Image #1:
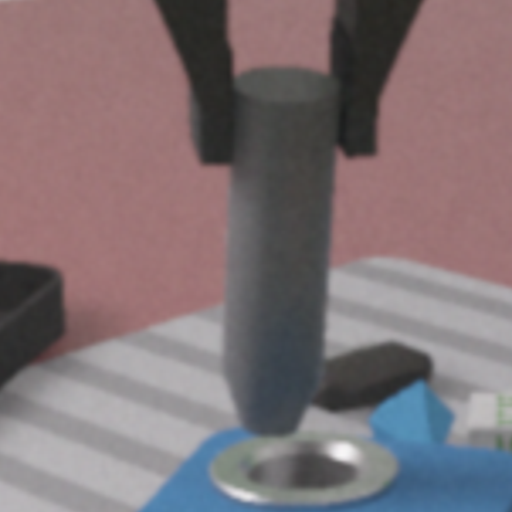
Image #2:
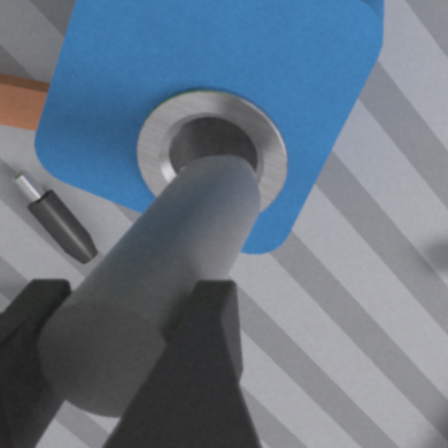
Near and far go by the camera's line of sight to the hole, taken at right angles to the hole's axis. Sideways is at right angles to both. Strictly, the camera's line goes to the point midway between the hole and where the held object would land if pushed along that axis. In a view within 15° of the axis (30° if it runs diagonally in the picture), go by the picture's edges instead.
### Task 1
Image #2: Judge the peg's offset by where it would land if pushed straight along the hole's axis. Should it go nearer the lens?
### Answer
No

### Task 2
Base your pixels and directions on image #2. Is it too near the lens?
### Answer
Yes

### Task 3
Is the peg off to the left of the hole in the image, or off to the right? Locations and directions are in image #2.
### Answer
It's off to the right.

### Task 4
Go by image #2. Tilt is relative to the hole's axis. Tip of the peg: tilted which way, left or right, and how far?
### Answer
5° to the right

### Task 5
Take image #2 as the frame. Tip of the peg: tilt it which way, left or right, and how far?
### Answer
5° to the left

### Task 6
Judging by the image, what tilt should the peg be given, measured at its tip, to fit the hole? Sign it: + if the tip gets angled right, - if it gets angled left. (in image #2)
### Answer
-5°

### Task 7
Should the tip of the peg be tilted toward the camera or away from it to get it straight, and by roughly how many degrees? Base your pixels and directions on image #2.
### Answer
Toward the camera, 4°

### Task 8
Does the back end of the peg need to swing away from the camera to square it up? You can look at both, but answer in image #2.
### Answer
Yes
